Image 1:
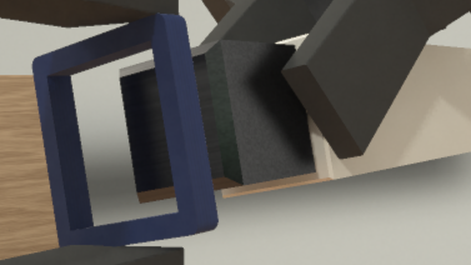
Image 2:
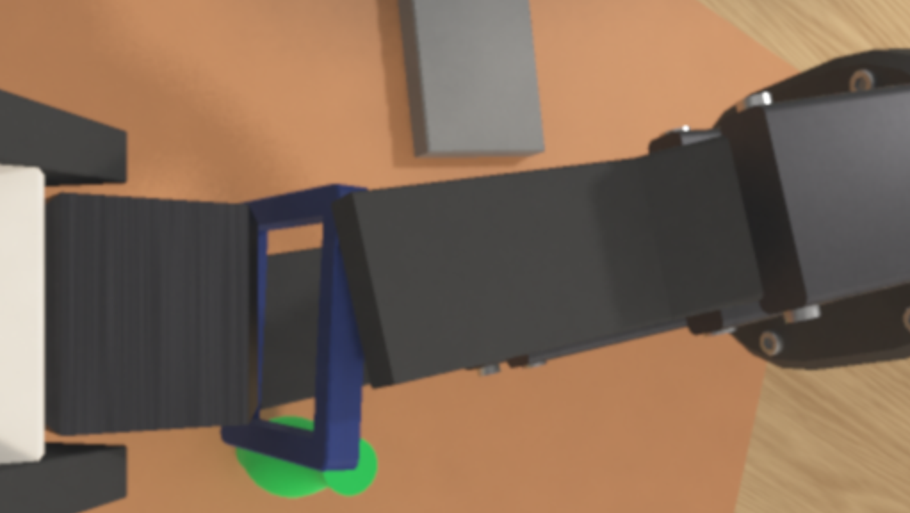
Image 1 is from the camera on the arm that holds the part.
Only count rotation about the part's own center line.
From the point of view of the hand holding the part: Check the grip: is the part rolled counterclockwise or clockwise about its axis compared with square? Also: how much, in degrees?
counterclockwise, 8°
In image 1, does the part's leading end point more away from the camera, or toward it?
away
